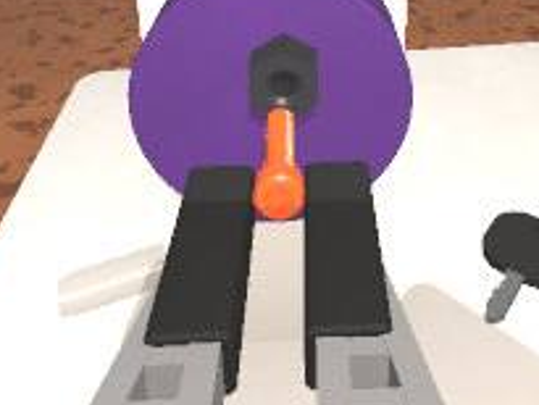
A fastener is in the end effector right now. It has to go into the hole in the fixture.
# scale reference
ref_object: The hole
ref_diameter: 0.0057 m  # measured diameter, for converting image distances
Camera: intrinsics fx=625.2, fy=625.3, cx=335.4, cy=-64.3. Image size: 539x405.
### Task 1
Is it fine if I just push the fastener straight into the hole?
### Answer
Not yet. Tilt the fastener's back end 2 degrees further from the camera, pivoting on its tip. Shift the fastener 1.0 mm nearer to the camera. Then push it straight in.
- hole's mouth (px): (283, 87)
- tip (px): (280, 120)
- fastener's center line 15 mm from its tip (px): (279, 169)
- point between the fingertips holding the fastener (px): (280, 187)
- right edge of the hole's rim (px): (297, 88)
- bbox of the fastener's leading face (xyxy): [267, 108, 293, 131]
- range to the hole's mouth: 12.8 cm
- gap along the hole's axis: 9.8 mm
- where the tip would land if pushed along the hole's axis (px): (282, 92)
